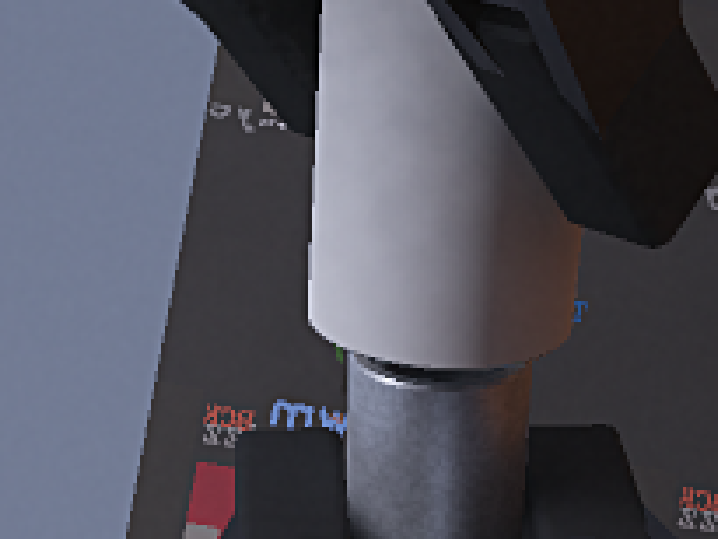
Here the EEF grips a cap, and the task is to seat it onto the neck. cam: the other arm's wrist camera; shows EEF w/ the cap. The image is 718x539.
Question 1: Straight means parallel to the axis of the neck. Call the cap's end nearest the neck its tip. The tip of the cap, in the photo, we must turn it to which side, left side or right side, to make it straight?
right

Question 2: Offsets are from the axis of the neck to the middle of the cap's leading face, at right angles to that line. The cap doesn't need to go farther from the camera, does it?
Yes, it does.

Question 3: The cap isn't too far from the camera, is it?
No, it isn't.
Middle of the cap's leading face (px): (438, 321)
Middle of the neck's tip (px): (440, 349)
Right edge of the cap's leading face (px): (570, 329)
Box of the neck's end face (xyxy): [349, 314, 533, 387]
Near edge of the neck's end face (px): (439, 387)
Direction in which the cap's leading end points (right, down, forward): [-0.02, 0.89, 0.46]
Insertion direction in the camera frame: [0.02, 0.87, 0.48]
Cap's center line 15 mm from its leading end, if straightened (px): (446, 121)
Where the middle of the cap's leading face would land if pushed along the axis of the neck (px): (436, 363)
